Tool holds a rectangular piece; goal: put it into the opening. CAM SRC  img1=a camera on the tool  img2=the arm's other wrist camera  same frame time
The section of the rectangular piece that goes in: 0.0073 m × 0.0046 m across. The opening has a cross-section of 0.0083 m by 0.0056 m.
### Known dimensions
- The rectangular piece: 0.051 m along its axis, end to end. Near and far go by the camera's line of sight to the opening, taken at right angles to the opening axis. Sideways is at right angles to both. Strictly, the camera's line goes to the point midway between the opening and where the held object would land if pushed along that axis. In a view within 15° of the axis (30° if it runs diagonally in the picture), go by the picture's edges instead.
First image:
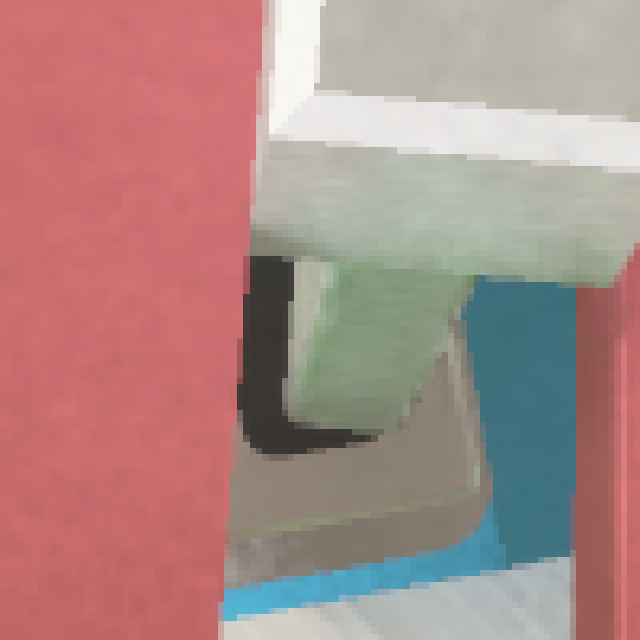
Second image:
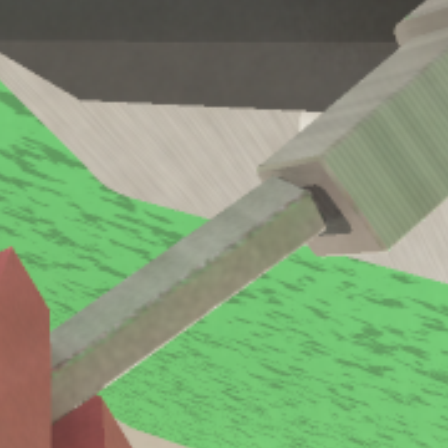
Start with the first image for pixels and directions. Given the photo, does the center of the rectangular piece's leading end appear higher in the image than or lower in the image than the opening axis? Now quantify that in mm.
0 mm

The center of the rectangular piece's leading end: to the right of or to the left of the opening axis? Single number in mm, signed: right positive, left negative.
2

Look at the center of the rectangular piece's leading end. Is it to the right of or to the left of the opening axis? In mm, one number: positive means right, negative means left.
2

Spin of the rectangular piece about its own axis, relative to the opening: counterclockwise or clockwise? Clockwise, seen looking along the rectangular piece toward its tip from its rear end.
clockwise

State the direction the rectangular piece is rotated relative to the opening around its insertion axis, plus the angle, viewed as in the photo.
clockwise, 15°

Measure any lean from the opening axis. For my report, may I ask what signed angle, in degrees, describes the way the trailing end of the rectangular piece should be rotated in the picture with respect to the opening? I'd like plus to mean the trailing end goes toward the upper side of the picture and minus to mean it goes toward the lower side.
-8°

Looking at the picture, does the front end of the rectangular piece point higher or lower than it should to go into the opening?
lower

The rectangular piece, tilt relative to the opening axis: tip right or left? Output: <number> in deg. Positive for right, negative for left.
-2

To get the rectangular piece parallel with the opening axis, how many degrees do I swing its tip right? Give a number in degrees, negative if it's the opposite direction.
2
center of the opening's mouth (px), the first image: (303, 338)
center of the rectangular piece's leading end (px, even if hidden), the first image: (352, 333)
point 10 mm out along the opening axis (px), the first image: (311, 324)
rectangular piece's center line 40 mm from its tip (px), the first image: (454, 54)
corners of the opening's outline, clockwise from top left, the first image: (208, 239), (358, 212), (399, 436), (248, 464)
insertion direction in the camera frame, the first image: [-0.03, 0.10, 0.99]
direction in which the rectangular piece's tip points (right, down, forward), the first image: [-0.06, 0.24, 0.97]
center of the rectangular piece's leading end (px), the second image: (302, 199)
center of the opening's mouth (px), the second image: (316, 210)
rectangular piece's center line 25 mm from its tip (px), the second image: (86, 352)
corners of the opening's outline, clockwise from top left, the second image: (279, 190), (320, 183), (356, 232), (313, 236)
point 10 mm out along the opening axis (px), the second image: (241, 276)
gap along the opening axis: 1 mm
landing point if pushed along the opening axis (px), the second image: (306, 195)
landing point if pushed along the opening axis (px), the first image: (352, 333)

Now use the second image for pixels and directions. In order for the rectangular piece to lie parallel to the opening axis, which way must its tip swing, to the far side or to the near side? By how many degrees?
far side, 7°
